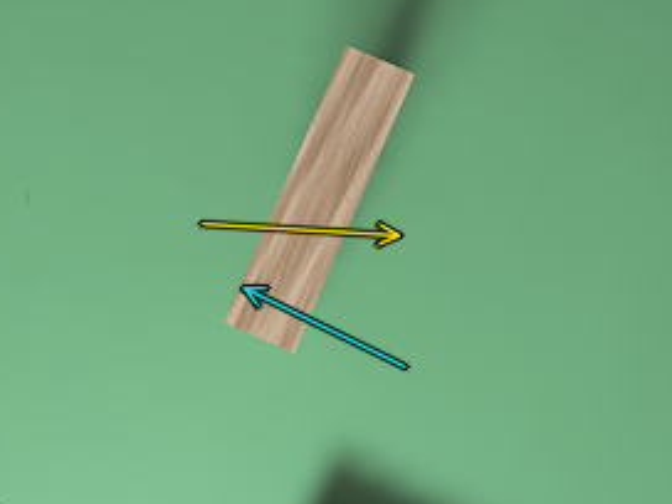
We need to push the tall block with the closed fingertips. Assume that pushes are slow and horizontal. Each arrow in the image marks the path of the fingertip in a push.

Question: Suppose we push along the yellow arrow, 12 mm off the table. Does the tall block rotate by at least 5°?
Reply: Yes.

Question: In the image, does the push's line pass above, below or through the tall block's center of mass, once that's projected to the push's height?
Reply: Below it
